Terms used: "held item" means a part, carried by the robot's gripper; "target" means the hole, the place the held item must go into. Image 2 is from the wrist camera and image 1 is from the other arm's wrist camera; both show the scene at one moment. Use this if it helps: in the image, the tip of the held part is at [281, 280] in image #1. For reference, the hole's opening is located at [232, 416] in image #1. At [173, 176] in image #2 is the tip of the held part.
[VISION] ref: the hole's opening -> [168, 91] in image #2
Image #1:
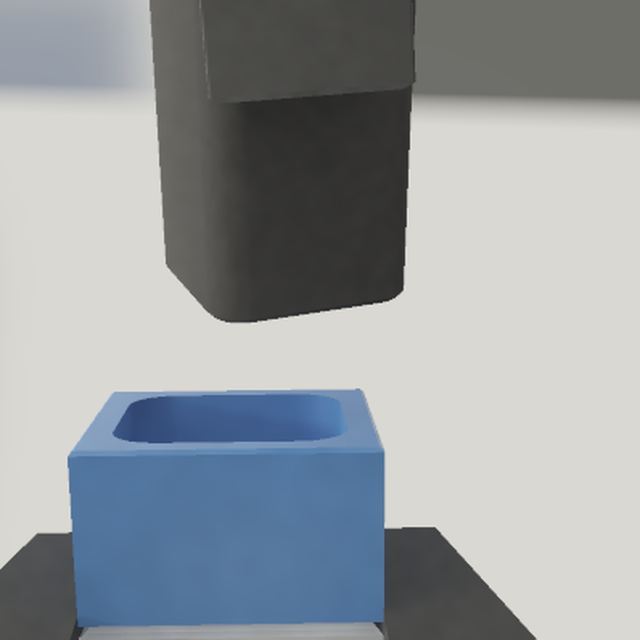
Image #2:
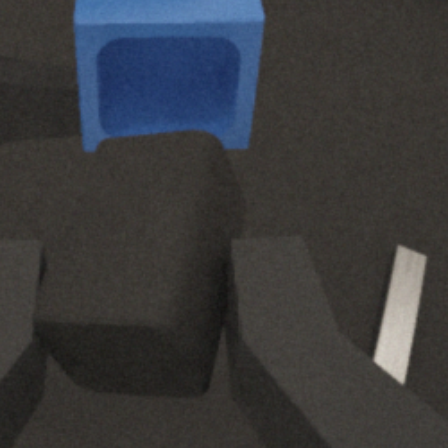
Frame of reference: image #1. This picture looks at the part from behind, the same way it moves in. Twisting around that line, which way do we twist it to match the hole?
Clockwise.
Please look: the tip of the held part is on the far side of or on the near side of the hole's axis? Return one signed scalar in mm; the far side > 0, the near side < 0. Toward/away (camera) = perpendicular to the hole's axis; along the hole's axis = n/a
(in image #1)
0.3
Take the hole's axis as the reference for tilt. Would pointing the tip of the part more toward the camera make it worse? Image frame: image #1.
No
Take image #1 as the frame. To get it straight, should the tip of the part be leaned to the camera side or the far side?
Lean it 14° to the camera side.
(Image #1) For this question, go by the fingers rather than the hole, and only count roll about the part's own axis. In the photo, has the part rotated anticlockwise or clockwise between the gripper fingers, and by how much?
It has rotated 21° anticlockwise between the fingers.
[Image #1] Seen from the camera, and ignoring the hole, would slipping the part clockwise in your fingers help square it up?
Yes
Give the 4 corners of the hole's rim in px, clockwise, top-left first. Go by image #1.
[134, 396], [338, 393], [349, 440], [105, 443]
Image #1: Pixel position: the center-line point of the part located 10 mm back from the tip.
[280, 174]
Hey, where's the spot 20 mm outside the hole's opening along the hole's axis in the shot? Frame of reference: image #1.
[227, 203]
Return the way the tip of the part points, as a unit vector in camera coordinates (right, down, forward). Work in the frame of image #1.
[0.00, 0.87, 0.50]
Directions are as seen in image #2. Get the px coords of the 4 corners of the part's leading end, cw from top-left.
[95, 138], [213, 127], [248, 211], [138, 218]
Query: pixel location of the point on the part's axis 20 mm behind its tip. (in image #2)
[139, 289]
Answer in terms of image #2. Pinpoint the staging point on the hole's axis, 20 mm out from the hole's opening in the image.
[173, 192]
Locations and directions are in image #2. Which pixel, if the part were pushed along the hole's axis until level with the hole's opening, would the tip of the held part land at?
[169, 114]
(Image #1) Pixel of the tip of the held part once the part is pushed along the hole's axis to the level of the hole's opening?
[283, 414]
